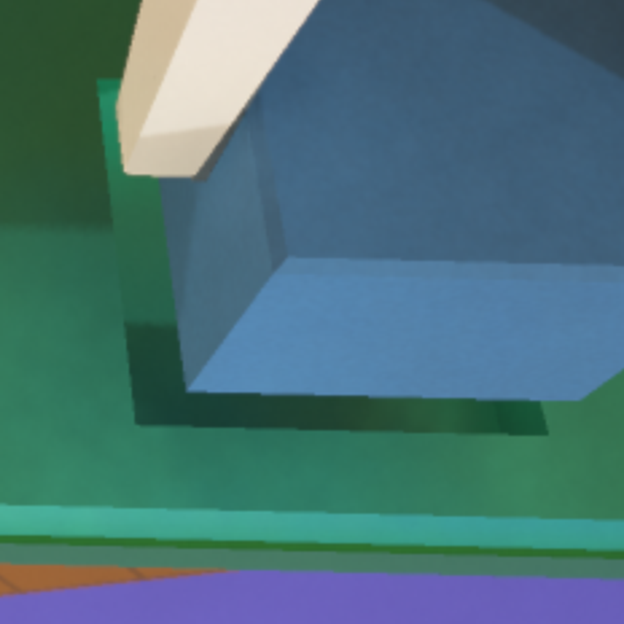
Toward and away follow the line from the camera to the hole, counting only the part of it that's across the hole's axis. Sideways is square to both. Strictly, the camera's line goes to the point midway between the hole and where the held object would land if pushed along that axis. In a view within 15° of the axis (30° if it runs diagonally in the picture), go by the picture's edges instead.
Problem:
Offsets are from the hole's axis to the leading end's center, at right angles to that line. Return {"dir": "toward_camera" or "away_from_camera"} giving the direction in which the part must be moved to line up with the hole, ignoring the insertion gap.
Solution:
{"dir": "away_from_camera"}
